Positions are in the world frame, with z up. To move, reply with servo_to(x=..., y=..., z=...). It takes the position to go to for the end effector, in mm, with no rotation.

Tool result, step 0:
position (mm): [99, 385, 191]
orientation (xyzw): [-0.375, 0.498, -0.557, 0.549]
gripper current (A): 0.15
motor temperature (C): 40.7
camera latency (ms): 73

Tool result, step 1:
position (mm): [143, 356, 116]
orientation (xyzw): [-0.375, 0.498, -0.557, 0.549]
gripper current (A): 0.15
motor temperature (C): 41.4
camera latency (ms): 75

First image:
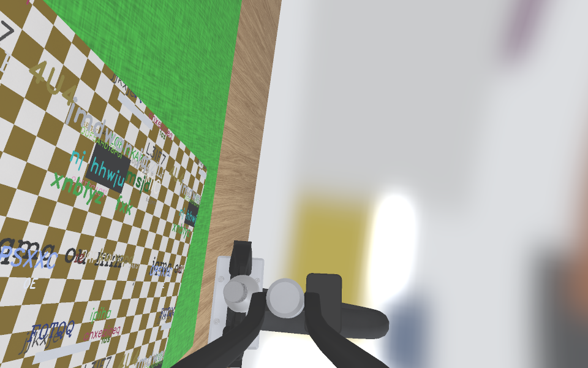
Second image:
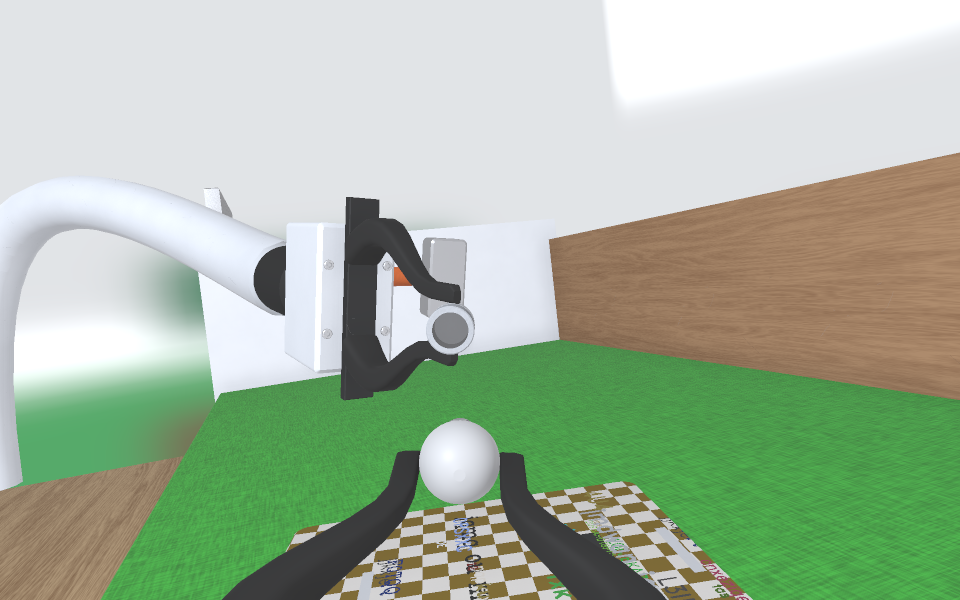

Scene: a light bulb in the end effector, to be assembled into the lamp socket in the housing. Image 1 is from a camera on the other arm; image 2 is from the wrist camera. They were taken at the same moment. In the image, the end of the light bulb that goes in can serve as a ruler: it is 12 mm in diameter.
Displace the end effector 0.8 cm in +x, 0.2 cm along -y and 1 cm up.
servo_to(x=151, y=354, z=126)
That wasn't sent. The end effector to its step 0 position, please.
servo_to(x=99, y=385, z=191)
